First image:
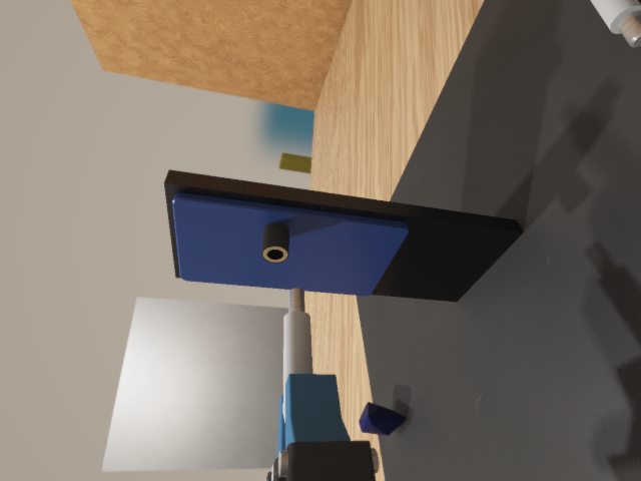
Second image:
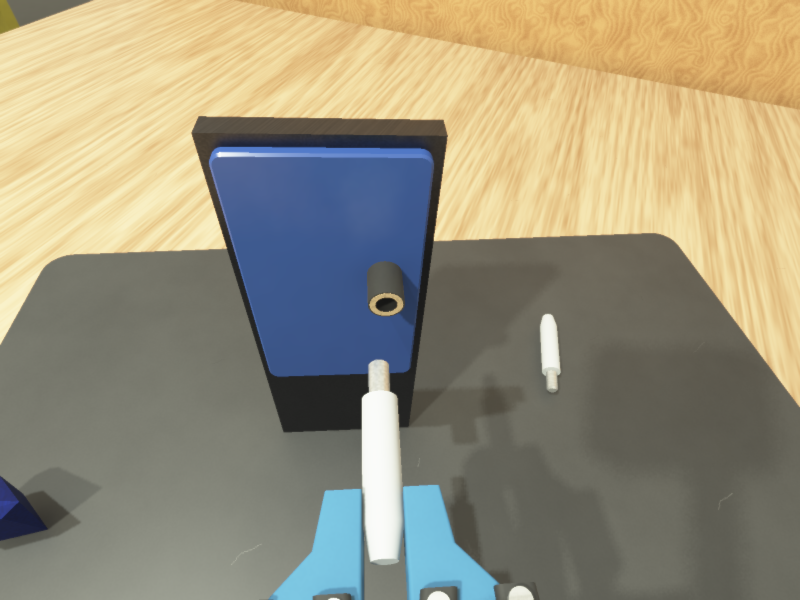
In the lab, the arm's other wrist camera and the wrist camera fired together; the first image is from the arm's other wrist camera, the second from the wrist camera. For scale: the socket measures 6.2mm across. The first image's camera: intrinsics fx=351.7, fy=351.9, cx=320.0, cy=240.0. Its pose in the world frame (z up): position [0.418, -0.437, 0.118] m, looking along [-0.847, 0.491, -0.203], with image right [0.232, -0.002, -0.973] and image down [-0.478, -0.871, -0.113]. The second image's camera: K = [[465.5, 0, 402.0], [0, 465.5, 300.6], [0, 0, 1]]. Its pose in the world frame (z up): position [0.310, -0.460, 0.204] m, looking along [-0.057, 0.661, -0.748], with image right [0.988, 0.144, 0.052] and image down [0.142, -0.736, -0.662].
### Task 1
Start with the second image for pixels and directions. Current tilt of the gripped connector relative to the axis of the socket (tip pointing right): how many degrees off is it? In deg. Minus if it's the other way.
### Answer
0.7
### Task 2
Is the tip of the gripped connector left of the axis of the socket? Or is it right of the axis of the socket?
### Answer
left
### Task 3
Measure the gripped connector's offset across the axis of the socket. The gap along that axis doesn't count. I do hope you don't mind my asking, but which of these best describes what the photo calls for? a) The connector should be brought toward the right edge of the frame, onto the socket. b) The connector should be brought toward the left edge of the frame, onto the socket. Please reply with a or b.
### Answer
a
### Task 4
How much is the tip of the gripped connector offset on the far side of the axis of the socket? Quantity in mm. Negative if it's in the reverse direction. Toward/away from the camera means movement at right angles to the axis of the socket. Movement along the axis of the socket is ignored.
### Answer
8.4
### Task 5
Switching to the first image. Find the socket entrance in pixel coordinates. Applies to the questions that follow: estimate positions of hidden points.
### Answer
(275, 254)
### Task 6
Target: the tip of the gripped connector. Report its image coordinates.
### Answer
(296, 290)
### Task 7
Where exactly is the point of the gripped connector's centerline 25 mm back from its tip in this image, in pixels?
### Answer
(297, 357)
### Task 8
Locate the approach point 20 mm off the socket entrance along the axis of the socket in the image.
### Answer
(273, 300)
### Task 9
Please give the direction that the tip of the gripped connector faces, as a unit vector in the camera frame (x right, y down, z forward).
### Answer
[-0.06, -0.76, 0.65]
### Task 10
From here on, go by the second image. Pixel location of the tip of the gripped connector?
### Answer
(378, 363)
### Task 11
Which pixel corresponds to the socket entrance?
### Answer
(386, 304)
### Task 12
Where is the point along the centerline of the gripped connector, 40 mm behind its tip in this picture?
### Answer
(383, 520)
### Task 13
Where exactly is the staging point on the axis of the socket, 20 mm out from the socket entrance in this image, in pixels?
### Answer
(390, 365)
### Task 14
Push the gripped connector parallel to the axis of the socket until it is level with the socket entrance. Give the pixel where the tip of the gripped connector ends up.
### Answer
(376, 324)
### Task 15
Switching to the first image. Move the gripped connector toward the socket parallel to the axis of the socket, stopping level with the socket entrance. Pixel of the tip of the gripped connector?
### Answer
(296, 261)
